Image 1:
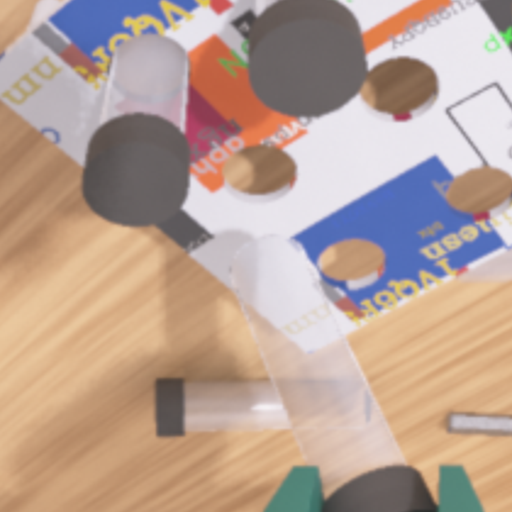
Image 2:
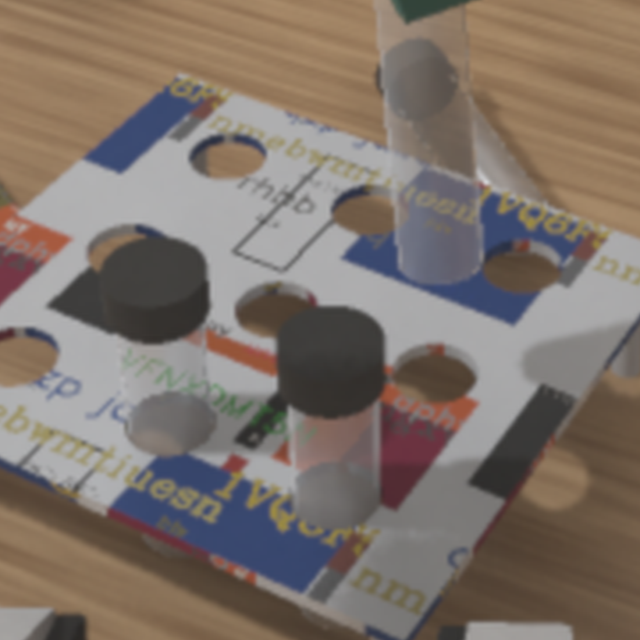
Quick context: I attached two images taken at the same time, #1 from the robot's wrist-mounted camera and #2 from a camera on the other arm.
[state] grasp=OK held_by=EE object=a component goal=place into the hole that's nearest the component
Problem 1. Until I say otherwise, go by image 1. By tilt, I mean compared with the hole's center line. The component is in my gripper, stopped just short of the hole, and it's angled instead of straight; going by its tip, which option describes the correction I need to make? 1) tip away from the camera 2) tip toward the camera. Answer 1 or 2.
1
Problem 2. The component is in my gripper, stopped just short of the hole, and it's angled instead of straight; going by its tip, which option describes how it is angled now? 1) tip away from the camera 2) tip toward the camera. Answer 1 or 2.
2
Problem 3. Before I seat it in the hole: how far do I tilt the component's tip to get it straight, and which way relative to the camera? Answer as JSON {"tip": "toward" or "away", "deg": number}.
{"tip": "away", "deg": 2}
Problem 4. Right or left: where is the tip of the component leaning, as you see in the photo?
left
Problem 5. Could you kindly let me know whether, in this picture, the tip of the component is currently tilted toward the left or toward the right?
The tip is tilted toward the left.
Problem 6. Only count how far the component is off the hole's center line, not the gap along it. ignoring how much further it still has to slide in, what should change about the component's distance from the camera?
make it closer
